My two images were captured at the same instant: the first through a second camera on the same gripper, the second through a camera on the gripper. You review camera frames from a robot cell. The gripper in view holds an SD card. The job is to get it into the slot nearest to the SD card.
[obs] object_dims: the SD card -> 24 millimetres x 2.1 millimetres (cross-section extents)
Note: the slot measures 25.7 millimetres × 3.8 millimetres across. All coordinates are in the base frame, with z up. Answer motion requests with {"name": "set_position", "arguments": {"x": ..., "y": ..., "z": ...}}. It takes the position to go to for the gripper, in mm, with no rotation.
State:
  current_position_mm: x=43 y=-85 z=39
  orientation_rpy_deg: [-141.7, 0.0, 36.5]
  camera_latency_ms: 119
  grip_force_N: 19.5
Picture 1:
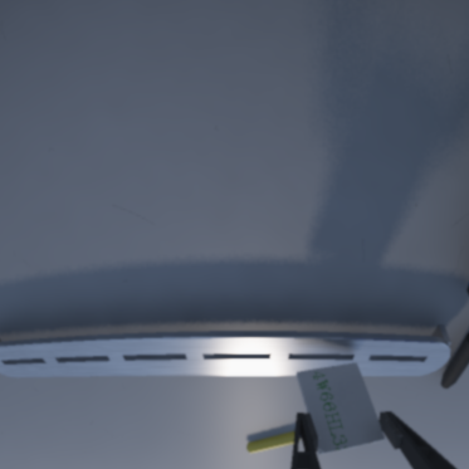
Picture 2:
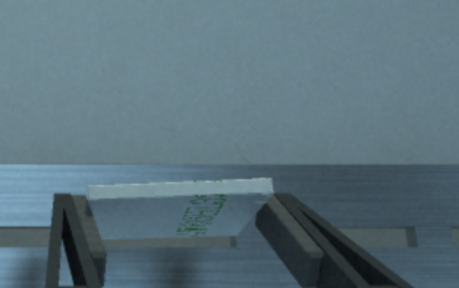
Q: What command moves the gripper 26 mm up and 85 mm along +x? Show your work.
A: Now at x=43 y=-85 z=39
Move by x=85 y=0 z=26
x: 43 + 85 = 128
y: -85 + 0 = -85
z: 39 + 26 = 65
So: {"name": "set_position", "arguments": {"x": 128, "y": -85, "z": 65}}
